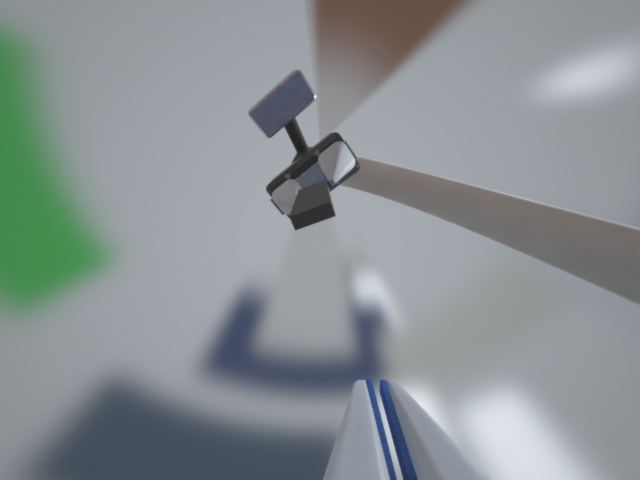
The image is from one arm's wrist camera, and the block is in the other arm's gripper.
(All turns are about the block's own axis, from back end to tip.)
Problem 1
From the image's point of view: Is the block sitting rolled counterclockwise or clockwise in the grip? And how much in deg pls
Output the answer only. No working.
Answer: clockwise, 17 degrees

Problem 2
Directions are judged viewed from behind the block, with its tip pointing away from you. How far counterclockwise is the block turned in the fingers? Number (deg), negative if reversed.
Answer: 17

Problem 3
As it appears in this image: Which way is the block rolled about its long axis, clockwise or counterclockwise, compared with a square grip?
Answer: clockwise
